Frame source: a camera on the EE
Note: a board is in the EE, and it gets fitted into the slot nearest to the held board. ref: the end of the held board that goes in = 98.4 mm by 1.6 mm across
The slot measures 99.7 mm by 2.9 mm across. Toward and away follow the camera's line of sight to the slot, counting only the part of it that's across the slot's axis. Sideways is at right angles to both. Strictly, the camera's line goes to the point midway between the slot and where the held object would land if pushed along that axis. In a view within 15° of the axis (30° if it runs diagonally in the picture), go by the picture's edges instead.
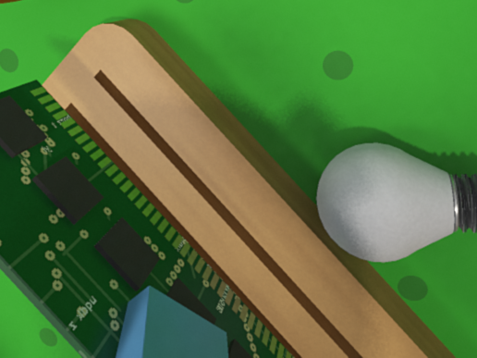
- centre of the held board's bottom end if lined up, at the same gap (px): (204, 287)
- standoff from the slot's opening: 22.9 mm
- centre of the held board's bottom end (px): (210, 271)

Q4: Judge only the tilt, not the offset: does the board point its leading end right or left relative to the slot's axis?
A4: left

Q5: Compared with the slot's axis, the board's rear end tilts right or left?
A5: right
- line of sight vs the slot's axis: 34°

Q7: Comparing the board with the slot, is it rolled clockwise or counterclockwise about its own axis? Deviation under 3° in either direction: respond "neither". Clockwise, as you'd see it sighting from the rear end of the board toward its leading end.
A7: neither

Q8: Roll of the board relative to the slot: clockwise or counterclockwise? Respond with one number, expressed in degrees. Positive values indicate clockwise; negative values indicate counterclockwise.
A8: 0
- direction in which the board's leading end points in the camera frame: [0.24, -0.22, 0.94]
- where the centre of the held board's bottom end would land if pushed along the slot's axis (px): (242, 213)

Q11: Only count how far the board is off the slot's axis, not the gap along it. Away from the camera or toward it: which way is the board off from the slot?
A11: toward

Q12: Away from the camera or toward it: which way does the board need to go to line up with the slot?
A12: away
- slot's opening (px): (236, 226)
